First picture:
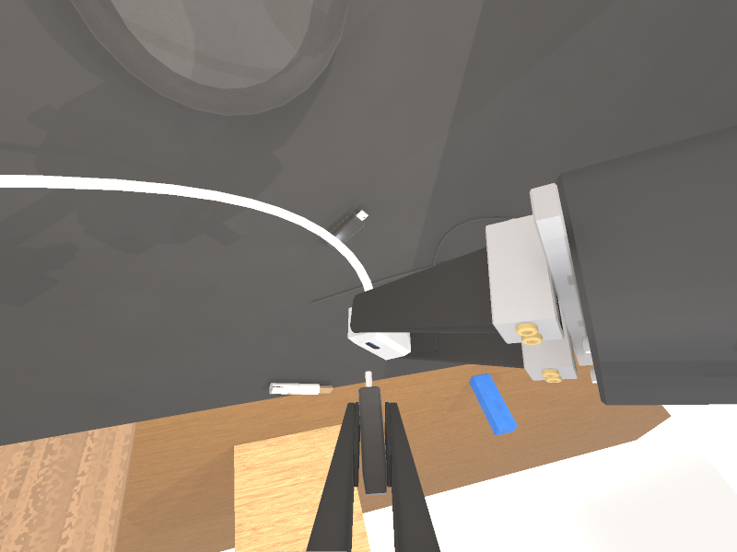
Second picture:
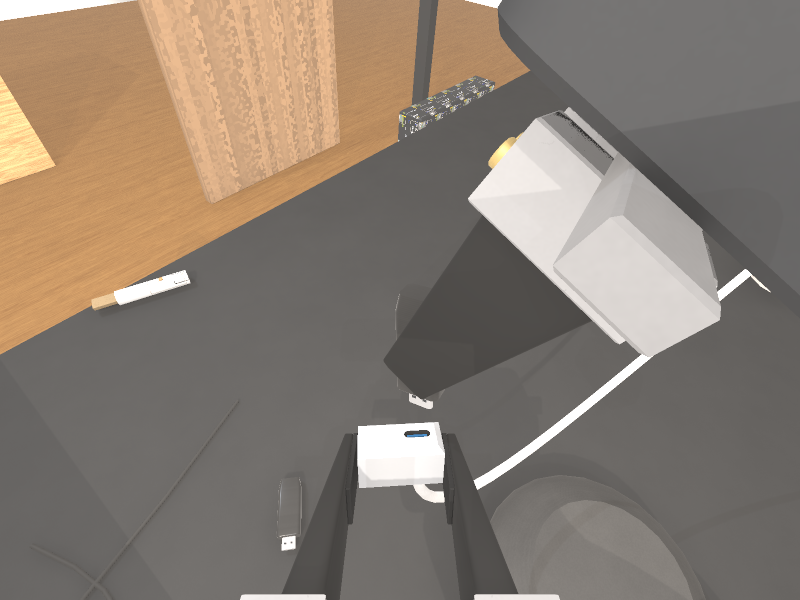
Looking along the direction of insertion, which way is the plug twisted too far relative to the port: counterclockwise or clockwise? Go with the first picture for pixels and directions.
clockwise
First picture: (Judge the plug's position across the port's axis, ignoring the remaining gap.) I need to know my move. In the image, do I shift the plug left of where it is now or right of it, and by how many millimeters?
Right of it, 1.8 mm
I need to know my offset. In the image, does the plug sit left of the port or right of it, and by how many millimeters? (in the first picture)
Left of it, 1.8 mm
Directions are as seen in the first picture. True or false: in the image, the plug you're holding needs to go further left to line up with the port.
False
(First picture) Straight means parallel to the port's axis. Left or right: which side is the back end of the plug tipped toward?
Right
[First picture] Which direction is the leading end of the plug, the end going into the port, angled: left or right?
left
